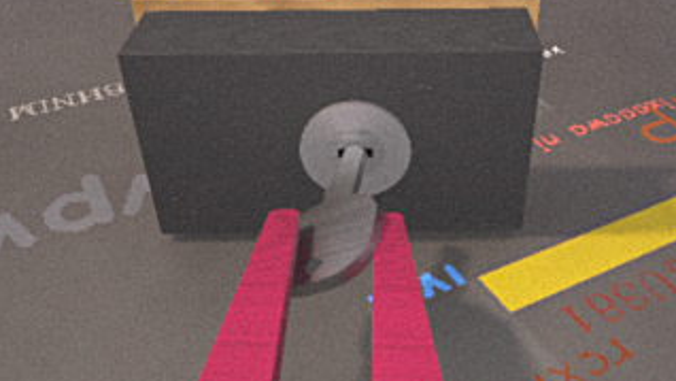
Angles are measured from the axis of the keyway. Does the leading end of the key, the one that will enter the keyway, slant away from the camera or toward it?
toward
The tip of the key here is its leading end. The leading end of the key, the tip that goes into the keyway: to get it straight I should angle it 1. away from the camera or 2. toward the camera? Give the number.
1
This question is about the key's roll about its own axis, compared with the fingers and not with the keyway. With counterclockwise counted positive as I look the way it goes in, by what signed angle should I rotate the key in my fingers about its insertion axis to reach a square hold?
-31°
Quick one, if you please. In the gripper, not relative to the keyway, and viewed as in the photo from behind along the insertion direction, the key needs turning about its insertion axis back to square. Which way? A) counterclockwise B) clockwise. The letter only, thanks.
B
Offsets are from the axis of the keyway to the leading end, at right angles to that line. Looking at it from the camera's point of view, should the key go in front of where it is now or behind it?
behind
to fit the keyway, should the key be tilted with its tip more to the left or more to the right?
left
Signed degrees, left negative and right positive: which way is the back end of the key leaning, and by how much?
-8°
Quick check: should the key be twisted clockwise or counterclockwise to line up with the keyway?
clockwise
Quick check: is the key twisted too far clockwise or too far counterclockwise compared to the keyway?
counterclockwise
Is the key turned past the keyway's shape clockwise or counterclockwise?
counterclockwise
